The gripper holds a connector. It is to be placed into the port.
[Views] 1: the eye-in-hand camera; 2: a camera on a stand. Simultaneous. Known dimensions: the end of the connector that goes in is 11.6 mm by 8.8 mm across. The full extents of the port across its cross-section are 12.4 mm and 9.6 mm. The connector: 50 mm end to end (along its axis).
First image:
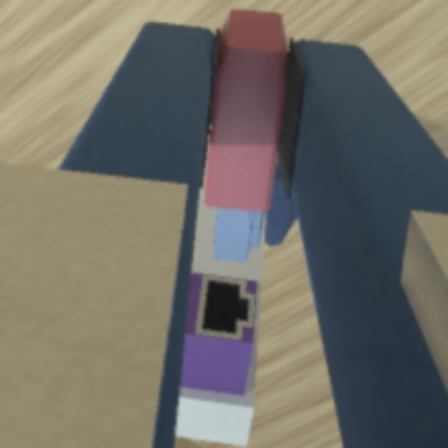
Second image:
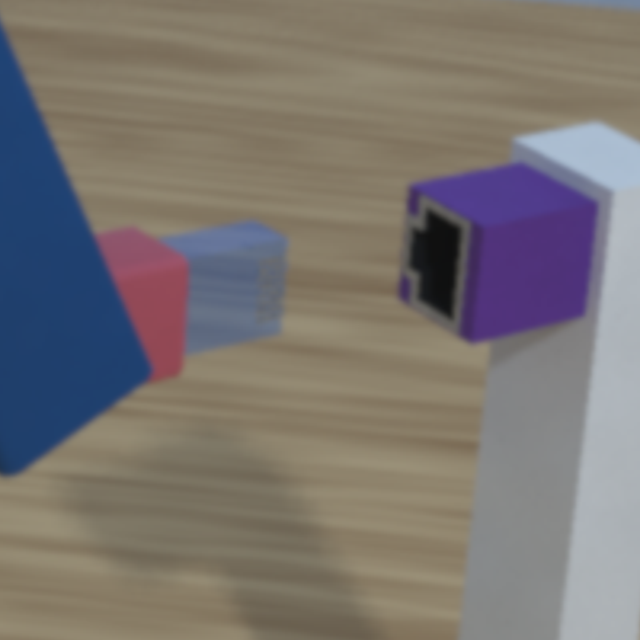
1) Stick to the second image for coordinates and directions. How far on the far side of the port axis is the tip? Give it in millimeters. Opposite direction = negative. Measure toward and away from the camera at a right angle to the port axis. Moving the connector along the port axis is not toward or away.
-1.8
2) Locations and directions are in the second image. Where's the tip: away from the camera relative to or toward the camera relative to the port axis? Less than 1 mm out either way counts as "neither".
Toward
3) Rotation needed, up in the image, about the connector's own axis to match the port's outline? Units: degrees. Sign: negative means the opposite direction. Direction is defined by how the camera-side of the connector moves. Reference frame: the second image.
-2
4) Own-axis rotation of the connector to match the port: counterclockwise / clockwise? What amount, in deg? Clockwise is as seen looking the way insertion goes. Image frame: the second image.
Clockwise, 2°
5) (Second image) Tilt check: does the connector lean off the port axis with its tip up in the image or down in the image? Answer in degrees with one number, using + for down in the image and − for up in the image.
0
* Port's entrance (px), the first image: (221, 306)
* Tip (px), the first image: (231, 236)
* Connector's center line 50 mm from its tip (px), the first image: (255, 30)
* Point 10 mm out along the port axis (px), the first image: (226, 275)
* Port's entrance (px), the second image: (439, 263)
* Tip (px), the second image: (268, 276)
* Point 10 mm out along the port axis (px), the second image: (373, 278)
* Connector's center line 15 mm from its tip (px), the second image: (158, 299)
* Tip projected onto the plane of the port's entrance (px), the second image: (443, 238)
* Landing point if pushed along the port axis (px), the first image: (219, 320)
